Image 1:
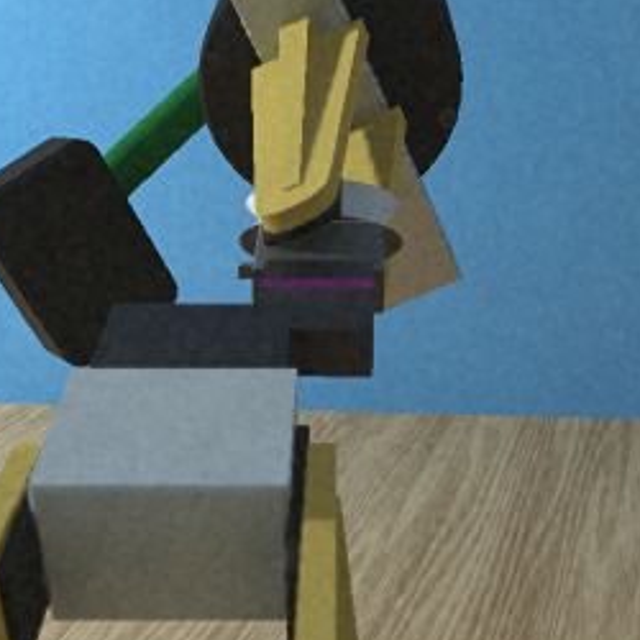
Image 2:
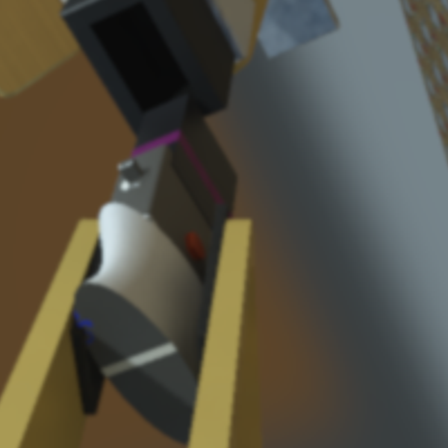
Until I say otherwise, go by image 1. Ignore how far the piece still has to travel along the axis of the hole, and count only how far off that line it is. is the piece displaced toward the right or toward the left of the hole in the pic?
toward the right

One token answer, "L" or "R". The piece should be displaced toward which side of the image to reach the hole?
L
